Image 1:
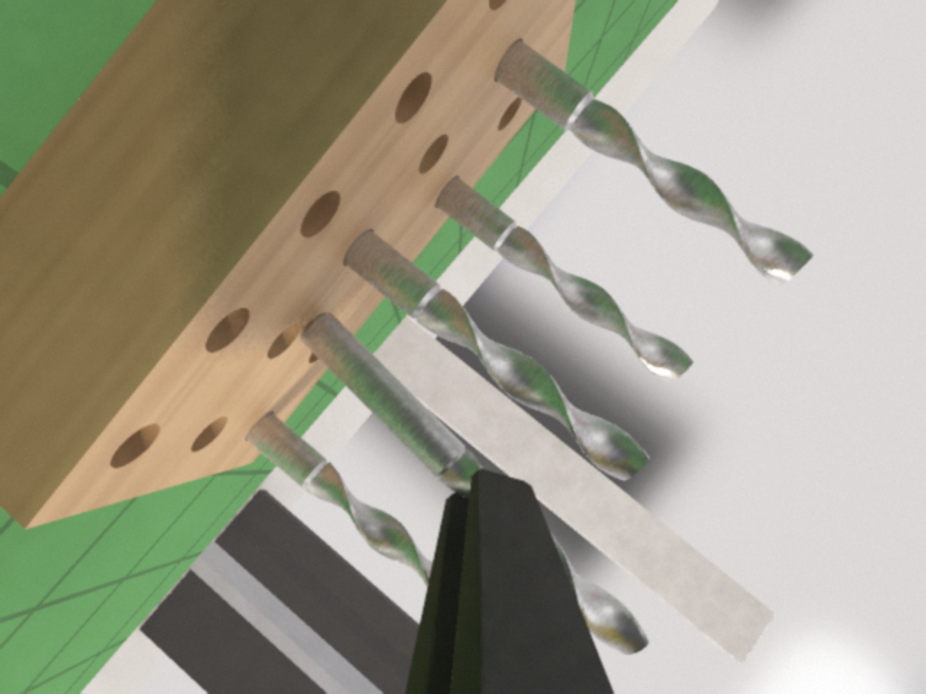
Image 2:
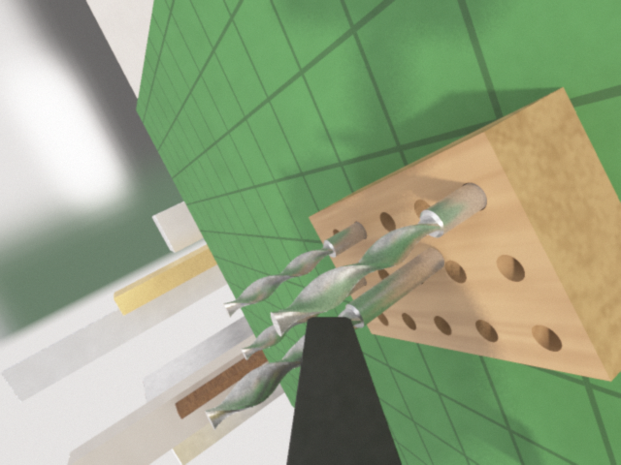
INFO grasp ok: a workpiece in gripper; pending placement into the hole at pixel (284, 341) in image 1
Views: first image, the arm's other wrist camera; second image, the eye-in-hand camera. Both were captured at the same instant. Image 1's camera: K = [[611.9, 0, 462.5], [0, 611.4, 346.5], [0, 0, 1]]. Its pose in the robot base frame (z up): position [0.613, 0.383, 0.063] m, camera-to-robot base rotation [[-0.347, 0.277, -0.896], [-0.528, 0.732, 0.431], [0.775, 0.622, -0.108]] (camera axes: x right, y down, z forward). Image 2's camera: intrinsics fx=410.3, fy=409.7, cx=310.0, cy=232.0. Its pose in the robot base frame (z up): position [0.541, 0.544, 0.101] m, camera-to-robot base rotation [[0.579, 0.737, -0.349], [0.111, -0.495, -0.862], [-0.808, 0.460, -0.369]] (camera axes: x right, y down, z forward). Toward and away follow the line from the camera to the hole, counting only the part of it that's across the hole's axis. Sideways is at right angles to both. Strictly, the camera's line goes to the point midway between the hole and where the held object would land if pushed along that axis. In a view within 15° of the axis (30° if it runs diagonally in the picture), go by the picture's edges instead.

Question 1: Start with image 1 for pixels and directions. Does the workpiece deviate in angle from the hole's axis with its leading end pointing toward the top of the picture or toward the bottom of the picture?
Up
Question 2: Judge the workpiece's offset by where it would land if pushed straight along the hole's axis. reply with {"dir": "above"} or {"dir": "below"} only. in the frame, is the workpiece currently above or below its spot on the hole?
{"dir": "above"}
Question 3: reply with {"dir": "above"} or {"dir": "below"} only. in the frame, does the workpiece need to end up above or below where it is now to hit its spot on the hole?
{"dir": "below"}
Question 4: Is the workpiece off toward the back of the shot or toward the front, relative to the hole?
Toward the back
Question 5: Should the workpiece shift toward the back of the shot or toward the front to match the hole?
Toward the front
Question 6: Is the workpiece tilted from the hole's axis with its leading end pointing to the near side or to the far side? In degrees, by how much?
Near side, 2 degrees
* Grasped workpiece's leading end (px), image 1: [314, 324]
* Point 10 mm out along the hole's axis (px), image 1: [329, 379]
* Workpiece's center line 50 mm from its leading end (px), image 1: [522, 533]
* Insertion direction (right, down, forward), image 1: [-0.78, -0.62, 0.11]
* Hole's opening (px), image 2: [455, 271]
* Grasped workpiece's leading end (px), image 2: [436, 257]
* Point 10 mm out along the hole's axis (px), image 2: [431, 289]
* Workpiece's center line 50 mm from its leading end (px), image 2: [303, 352]
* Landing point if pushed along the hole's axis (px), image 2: [437, 256]
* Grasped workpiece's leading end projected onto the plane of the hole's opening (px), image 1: [312, 323]
